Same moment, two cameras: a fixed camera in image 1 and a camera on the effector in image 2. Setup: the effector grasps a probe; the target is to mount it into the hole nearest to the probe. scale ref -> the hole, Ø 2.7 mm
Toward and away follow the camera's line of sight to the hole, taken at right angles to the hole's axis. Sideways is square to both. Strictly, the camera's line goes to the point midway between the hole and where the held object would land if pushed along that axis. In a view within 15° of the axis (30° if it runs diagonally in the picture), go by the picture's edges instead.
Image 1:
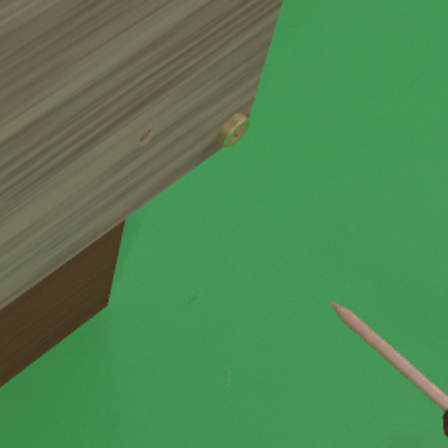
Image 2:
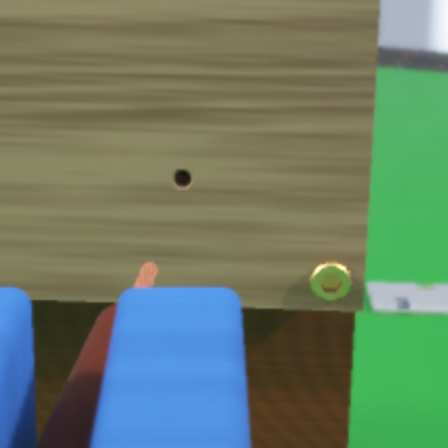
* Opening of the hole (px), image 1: (146, 137)
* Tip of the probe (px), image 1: (330, 301)
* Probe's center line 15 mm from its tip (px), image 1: (411, 373)
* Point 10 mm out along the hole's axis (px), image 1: (192, 176)
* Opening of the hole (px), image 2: (182, 179)
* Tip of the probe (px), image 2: (152, 262)
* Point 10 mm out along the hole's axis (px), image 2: (178, 197)
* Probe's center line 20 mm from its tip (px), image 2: (129, 320)
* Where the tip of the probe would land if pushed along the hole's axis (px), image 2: (174, 179)
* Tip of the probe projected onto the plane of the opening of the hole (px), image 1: (140, 141)
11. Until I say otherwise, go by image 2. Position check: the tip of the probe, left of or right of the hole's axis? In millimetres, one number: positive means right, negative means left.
-1
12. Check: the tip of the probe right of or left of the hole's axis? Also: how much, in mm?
1 mm left
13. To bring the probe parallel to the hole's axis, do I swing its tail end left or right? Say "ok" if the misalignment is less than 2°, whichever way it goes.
Right
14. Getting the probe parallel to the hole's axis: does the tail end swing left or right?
Right
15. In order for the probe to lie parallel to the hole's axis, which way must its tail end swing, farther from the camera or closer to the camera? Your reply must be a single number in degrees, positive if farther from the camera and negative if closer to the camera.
1
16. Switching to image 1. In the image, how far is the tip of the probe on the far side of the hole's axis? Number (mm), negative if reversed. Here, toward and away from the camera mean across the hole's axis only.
-1
